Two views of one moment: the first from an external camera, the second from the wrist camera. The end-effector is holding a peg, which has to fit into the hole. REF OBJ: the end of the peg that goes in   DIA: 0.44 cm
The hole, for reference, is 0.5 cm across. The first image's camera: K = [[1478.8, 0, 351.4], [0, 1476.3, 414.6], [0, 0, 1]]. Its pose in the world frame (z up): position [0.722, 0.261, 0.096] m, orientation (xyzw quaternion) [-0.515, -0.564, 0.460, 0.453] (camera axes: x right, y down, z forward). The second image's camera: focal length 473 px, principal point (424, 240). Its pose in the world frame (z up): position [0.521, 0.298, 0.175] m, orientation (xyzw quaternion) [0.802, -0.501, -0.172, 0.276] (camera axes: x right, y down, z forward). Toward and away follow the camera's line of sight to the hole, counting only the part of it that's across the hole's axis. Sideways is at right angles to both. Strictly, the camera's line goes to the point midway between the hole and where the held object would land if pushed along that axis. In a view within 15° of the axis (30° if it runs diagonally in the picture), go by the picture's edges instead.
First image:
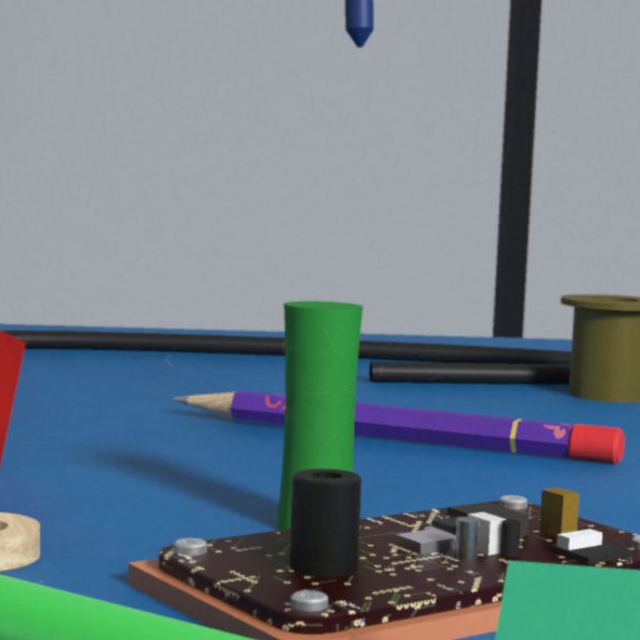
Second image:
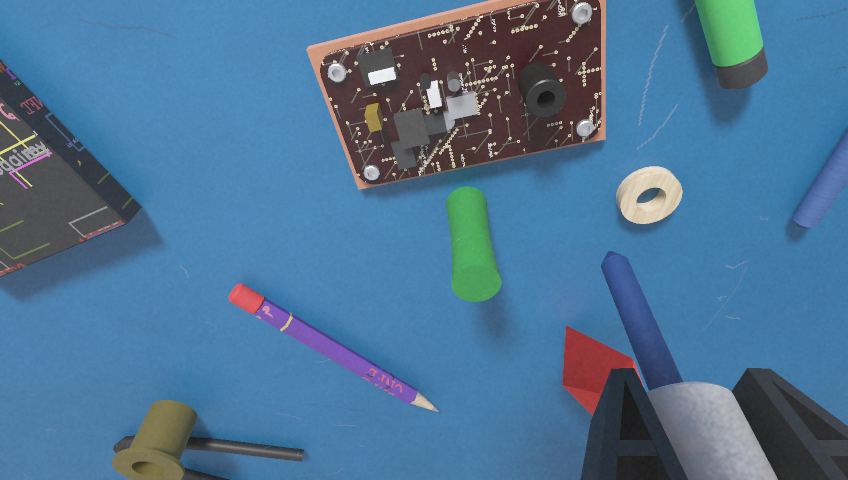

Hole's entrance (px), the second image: (546, 99)
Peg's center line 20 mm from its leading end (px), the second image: (653, 356)

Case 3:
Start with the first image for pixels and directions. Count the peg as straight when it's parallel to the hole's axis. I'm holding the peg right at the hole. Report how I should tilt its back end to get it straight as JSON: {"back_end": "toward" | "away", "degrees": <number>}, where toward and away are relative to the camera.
{"back_end": "toward", "degrees": 5.3}
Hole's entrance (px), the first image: (326, 475)
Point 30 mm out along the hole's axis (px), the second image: (572, 149)
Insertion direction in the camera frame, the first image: [-0.04, 0.99, 0.17]
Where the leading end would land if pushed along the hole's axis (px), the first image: (344, 474)
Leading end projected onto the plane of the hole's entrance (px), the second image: (535, 99)

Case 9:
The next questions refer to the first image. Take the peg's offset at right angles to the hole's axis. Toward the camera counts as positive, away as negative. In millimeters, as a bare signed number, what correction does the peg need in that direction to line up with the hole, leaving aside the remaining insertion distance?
1.2
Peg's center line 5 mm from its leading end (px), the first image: (359, 13)
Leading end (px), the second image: (609, 252)
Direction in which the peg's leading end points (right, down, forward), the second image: [-0.02, -0.69, 0.72]
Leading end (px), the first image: (359, 46)
